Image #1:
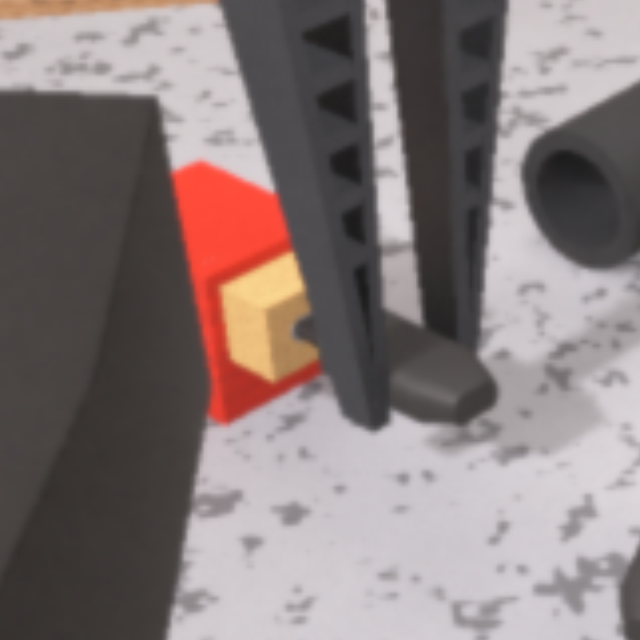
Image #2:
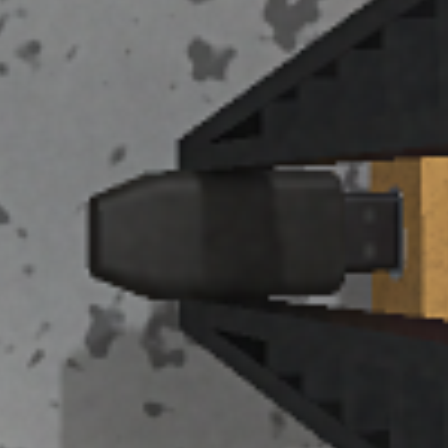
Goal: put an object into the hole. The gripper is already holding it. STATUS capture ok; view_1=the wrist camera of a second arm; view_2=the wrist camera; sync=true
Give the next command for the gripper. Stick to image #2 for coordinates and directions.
It's lined up and straight, so slide it straight in.
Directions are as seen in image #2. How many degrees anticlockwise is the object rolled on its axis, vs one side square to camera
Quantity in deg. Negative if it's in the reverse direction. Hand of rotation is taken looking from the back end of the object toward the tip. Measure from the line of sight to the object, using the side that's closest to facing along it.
-1
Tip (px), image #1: (317, 322)
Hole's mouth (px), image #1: (317, 320)
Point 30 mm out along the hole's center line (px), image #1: (464, 395)
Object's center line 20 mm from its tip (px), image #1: (414, 370)
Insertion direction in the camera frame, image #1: [-0.74, -0.36, 0.57]
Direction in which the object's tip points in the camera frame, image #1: [-0.74, -0.36, 0.57]
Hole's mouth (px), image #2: (395, 233)
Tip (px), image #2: (393, 231)
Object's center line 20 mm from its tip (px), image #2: (210, 235)
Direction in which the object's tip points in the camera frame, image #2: [0.98, -0.02, 0.21]
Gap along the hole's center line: 0 mm
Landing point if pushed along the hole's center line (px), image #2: (395, 231)
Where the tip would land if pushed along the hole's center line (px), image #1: (316, 321)
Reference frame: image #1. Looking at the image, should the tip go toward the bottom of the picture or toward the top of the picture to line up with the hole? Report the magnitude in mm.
0 mm
